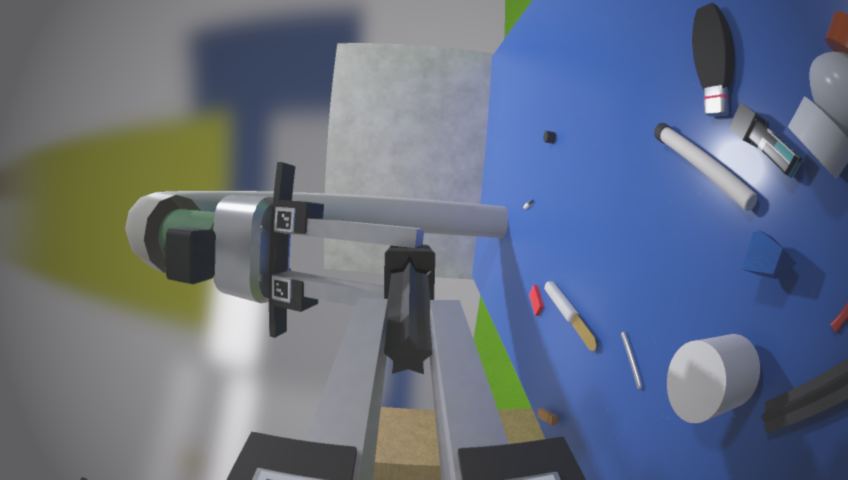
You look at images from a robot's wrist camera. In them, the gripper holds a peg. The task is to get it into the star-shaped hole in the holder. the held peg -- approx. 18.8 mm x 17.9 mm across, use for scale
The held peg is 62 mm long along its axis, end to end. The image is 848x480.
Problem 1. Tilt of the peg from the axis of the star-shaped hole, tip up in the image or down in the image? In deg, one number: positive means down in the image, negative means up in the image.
-16
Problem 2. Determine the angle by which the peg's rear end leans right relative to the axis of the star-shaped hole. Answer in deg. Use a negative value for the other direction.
0
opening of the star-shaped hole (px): (409, 277)
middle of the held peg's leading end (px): (409, 279)
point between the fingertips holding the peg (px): (408, 322)
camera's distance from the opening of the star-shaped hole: 17.2 cm
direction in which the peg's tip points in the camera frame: [-0.03, -0.33, 0.94]
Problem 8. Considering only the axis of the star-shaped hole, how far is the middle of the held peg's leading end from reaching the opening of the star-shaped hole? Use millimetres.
Can't tell exactly when looking along the axis: probably 0 to 7 mm. A side view would help.
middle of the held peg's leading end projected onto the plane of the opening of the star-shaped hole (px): (409, 277)
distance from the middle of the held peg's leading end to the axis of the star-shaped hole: 0.3 mm
